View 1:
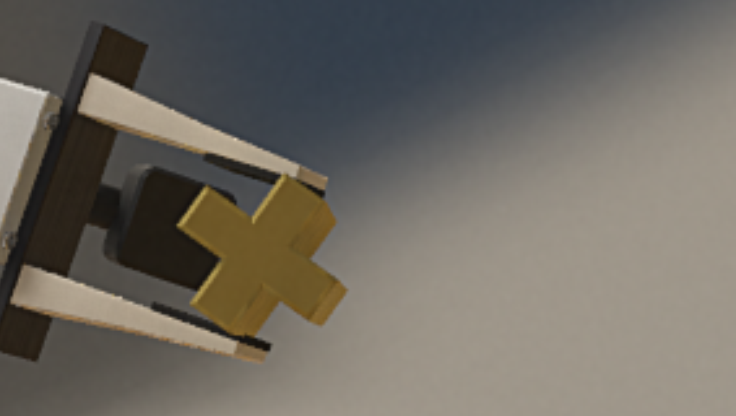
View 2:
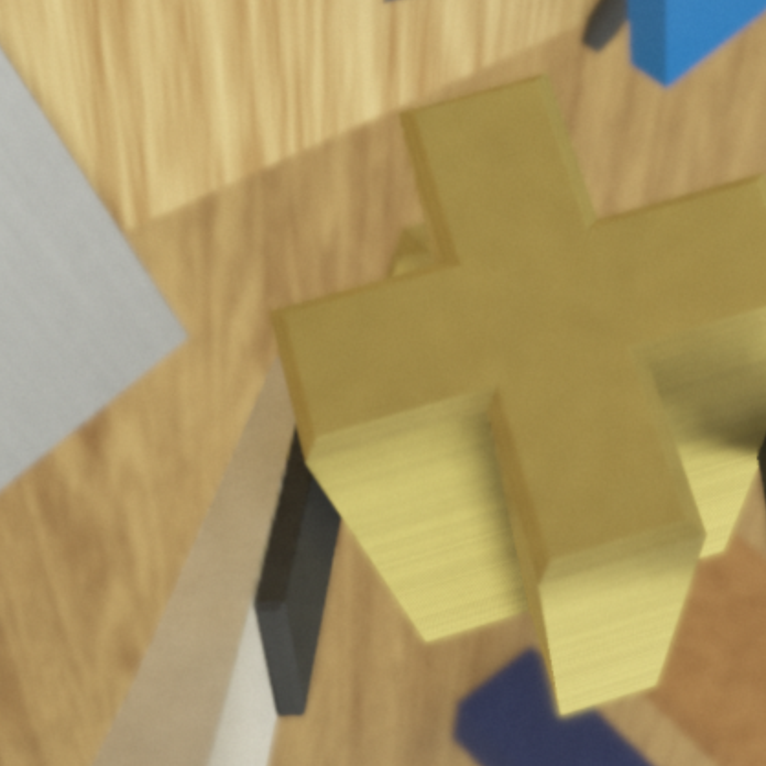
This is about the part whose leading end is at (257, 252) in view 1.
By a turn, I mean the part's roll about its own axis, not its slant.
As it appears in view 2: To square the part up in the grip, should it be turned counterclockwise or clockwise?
Clockwise
